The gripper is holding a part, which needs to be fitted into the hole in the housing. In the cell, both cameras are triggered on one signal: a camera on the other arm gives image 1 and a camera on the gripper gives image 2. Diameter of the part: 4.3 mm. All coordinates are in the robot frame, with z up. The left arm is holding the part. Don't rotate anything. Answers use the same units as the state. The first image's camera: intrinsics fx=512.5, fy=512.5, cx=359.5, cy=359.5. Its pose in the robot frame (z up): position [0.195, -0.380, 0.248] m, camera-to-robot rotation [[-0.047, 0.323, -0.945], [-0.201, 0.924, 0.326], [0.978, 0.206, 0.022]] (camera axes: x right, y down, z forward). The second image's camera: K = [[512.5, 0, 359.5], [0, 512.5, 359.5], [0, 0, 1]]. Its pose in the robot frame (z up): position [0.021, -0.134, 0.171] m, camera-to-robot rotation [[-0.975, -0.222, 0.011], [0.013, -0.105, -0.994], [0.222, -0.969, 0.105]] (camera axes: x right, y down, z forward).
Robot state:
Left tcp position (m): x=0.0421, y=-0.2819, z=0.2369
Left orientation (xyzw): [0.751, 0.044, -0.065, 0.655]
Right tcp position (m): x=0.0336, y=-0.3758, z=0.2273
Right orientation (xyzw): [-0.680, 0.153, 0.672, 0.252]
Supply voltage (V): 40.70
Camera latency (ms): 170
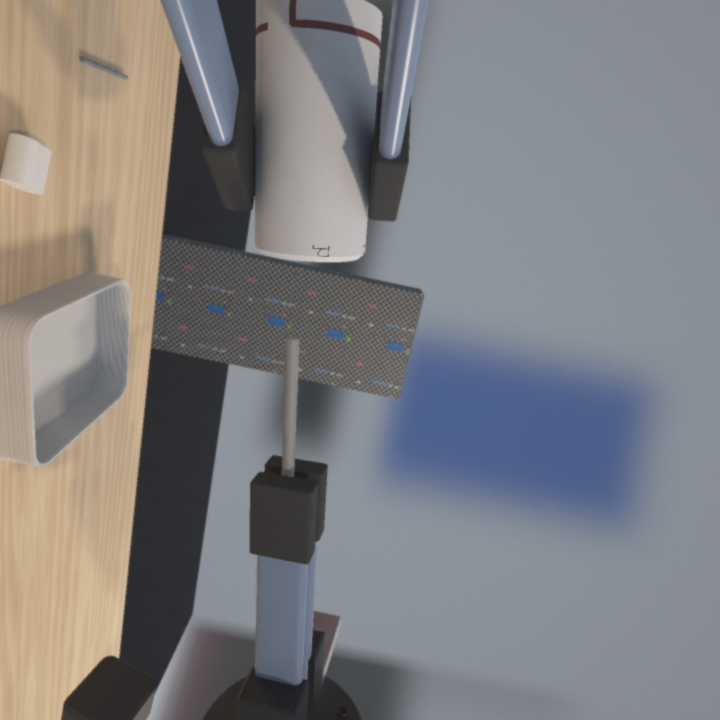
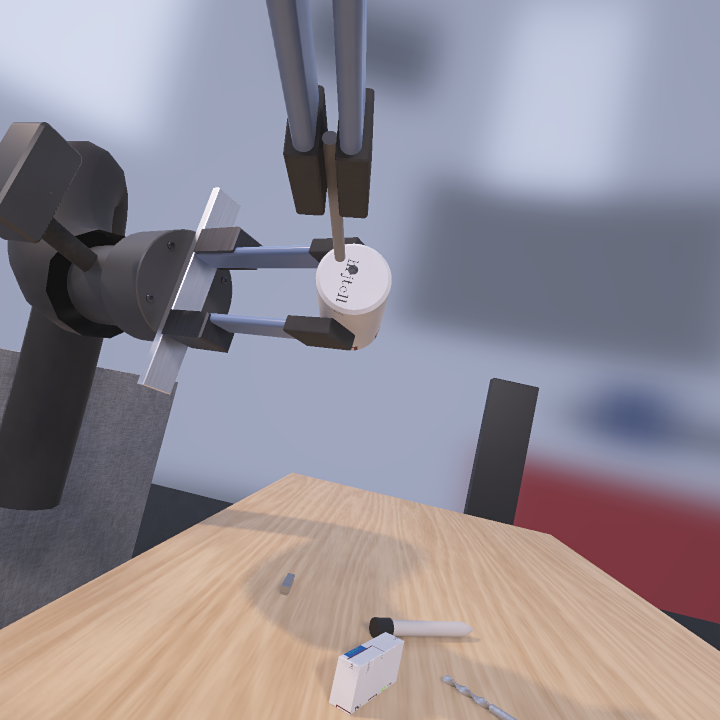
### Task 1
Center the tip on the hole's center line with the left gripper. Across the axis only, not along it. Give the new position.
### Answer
x=0.0377, y=-0.2828, z=0.2440
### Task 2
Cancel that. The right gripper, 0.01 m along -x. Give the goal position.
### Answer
x=0.0236, y=-0.3758, z=0.2273
